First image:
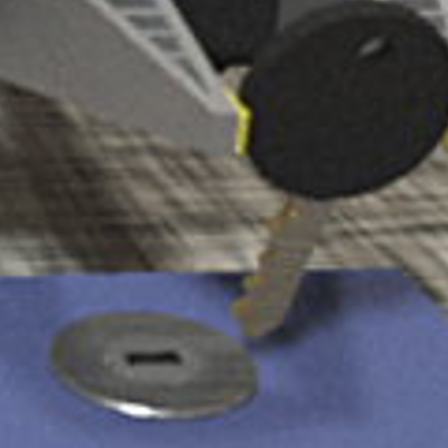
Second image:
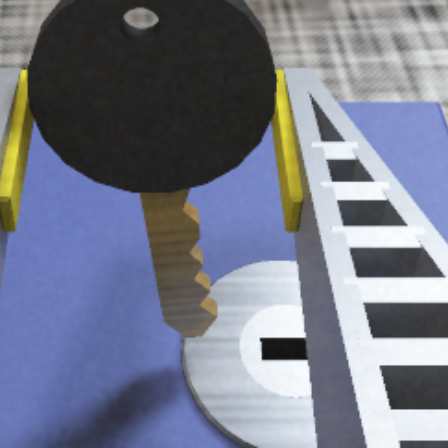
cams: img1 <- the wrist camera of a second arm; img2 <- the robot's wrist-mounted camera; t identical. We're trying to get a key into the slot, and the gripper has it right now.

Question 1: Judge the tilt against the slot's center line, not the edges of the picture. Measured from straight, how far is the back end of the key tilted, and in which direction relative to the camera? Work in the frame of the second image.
11°, away from the camera
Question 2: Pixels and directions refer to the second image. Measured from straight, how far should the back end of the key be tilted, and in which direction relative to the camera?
11°, toward the camera
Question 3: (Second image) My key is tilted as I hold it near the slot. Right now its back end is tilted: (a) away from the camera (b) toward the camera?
a
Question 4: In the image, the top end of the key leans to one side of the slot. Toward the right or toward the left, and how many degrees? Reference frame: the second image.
Toward the left, 10°
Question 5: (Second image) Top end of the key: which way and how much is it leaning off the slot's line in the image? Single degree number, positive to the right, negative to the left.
-10°
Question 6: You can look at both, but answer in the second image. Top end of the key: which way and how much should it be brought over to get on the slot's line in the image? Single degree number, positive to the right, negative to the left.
10°
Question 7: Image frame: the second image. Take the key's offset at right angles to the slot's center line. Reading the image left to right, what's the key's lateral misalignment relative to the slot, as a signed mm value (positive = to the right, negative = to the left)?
-12 mm
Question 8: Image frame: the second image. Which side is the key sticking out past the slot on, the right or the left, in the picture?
left
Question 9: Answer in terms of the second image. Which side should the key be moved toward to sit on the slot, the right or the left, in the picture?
right
